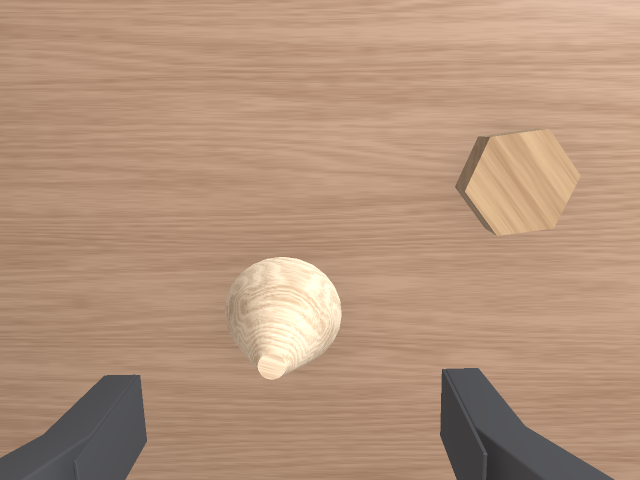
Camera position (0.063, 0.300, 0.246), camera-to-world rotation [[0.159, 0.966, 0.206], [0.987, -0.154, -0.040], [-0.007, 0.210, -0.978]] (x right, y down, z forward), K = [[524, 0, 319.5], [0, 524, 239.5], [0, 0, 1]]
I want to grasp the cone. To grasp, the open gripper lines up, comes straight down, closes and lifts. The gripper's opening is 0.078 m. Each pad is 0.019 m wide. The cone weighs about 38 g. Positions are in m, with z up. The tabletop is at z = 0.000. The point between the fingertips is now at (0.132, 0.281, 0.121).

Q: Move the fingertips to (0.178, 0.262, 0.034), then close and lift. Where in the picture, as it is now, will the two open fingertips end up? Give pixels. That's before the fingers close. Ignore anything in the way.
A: (191, 405) and (367, 402)

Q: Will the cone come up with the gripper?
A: No.

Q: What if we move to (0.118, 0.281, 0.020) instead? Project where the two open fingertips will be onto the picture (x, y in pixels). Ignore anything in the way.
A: (212, 261) and (387, 258)

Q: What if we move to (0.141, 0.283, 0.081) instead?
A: (194, 369) and (424, 365)

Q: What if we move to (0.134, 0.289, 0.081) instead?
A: (209, 347) and (441, 342)
